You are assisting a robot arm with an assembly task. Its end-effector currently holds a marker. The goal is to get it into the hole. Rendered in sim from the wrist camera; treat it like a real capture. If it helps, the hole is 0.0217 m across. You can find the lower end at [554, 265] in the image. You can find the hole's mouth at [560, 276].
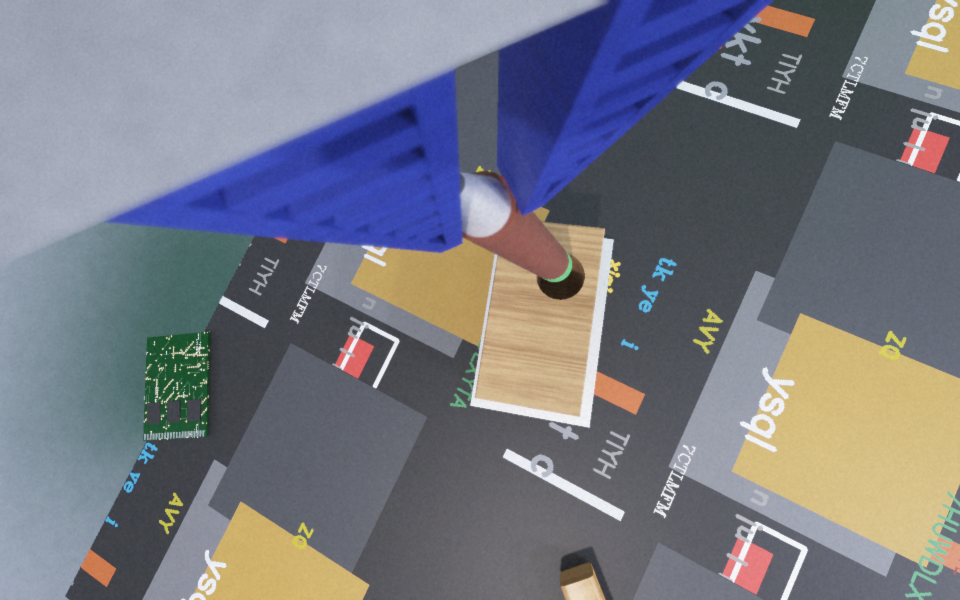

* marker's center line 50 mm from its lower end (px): [533, 248]
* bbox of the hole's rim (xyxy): [536, 252, 584, 299]
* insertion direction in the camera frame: [0.16, 0.14, 0.98]
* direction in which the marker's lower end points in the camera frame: [0.30, 0.04, 0.95]

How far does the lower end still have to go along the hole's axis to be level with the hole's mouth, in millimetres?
Hard to tell when looking along the axis: roughly 0 to 17 mm. A look from the side would settle it.
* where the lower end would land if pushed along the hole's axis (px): [554, 268]
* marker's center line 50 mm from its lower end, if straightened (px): [555, 231]

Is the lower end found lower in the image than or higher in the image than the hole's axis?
higher

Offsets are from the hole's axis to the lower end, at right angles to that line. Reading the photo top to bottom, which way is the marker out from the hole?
Toward the top

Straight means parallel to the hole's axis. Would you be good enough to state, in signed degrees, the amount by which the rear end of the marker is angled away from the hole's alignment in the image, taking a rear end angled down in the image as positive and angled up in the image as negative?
+6°
